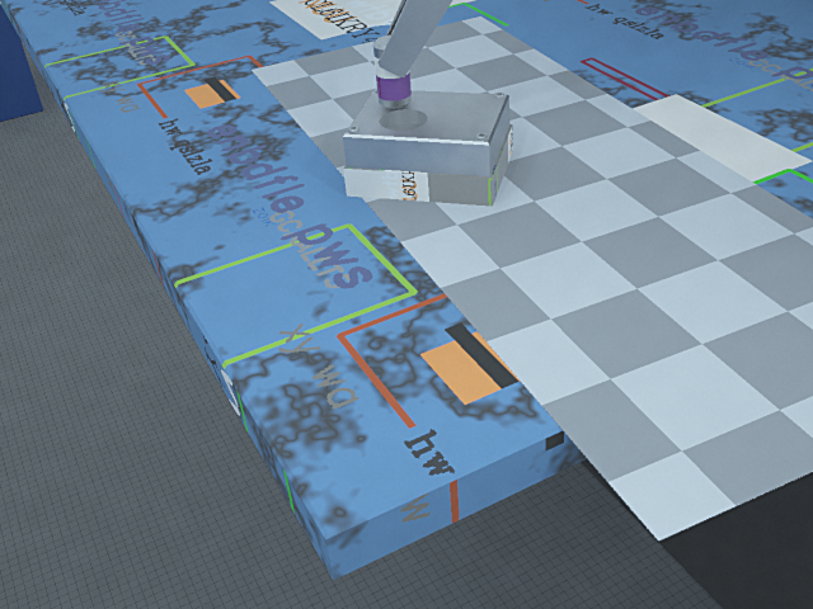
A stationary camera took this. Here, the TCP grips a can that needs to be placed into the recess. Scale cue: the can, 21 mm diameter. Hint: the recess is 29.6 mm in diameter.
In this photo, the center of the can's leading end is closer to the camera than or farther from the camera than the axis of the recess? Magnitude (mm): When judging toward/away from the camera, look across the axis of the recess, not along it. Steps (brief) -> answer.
Lower end at (395, 102), recess at (403, 119)
Gap along the axis ≈ 2.1 mm
Pushed straight in, it lands at (395, 106)
Its miss has a component of 14.2 px farther from the camera
Scale that way ≈ 0.69 px/mm
Offset = 14.2 / 0.69 = 20.6 mm
Answer: 20.6 mm farther
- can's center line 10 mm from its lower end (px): (394, 87)
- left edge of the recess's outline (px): (379, 121)
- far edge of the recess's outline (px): (402, 109)
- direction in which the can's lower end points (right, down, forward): [0.07, 0.80, 0.59]
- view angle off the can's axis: 66 degrees
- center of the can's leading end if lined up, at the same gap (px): (403, 116)
